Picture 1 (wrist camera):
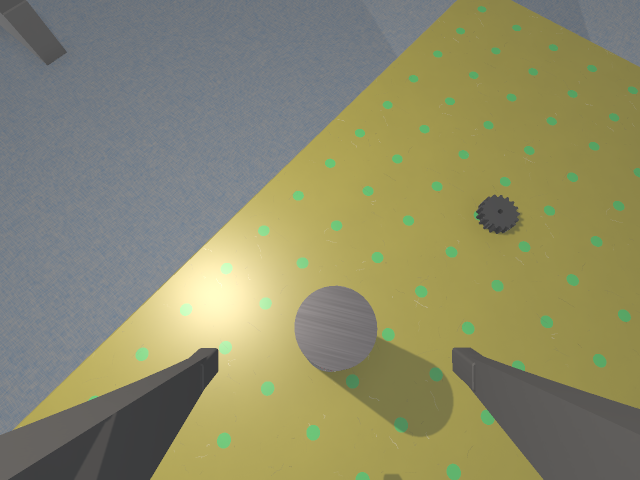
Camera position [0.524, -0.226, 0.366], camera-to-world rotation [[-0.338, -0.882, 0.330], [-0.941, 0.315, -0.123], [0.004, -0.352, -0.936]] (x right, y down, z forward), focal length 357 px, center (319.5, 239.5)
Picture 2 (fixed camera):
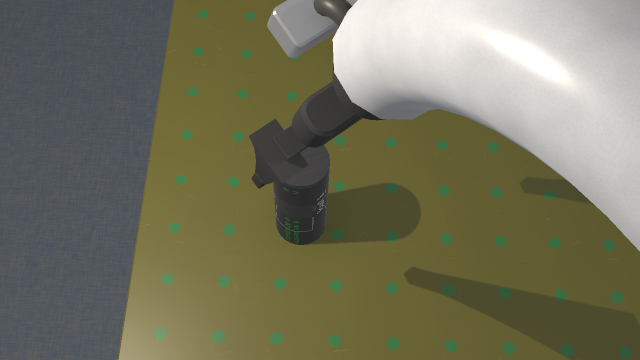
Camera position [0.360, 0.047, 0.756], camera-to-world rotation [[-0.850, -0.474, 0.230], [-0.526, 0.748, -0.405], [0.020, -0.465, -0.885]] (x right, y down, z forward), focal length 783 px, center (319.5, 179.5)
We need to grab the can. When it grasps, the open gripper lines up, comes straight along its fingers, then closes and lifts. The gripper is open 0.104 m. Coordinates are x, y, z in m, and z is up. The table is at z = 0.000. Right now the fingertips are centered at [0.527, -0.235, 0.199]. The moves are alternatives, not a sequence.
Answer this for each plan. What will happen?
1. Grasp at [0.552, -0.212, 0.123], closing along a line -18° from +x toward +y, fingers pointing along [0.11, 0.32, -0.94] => A finger catches its edge, and pushes it aside.
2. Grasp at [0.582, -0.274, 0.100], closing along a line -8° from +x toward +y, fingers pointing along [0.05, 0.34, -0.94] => A finger hits the can on the way in.
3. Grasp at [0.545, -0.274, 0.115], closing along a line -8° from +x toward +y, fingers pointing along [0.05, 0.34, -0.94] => It slips out as the fingers close.
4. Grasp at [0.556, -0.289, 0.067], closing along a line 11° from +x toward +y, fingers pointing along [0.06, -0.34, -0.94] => It's held firmly, and lifts cleanly.
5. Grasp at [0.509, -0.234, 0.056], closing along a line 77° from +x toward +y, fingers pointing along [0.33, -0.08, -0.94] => The fingers miss it, and close on air.
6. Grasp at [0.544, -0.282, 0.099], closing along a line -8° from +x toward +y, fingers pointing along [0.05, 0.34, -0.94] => The fingers miss it, and close on air.
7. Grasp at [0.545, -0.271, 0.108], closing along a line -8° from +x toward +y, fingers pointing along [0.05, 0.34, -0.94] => It slips out as the fingers close.
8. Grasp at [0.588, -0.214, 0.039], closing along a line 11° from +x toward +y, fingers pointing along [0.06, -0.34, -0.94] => A finger hits the can on the way in.
